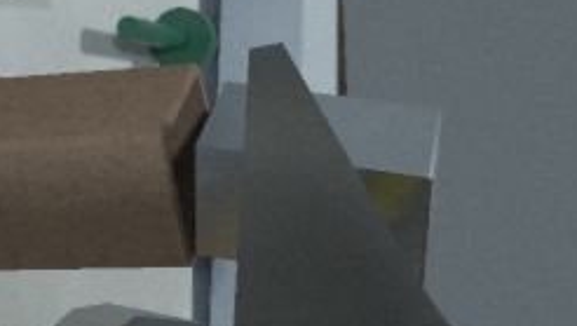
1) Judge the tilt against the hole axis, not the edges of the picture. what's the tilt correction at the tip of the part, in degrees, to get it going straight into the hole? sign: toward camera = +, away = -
-6.3°
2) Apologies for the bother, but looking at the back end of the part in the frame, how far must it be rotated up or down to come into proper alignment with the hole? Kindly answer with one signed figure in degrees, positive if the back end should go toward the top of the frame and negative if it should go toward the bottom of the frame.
+10.6°
